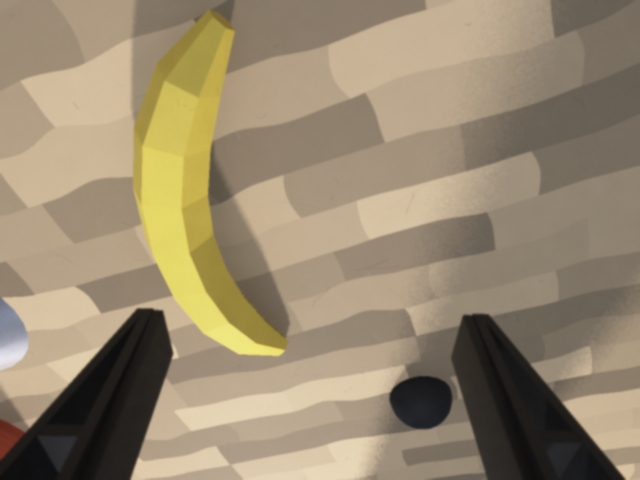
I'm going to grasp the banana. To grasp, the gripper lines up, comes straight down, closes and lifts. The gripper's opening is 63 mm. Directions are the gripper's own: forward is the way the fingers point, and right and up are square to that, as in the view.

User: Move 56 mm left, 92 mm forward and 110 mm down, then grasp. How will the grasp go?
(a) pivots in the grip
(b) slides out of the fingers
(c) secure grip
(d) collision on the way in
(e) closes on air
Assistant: d

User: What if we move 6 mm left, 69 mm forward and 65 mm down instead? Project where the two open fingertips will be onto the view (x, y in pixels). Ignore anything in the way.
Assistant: [225, 317] and [373, 320]

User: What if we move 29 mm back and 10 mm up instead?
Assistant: [107, 423] and [513, 429]

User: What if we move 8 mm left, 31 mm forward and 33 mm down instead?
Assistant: [188, 331] and [387, 334]

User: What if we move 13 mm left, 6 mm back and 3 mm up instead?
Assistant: [93, 340] and [402, 345]

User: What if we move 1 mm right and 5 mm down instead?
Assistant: [176, 347] and [455, 351]

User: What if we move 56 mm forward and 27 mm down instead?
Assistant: [225, 269] and [402, 272]

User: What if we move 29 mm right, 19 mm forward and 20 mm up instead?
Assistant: [302, 210] and [577, 215]
